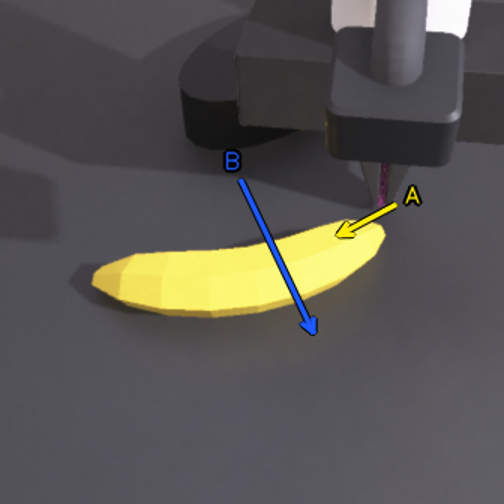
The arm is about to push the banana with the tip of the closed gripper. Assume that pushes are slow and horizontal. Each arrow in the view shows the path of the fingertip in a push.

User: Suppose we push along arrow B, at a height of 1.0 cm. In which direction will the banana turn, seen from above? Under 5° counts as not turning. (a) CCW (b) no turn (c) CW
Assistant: c
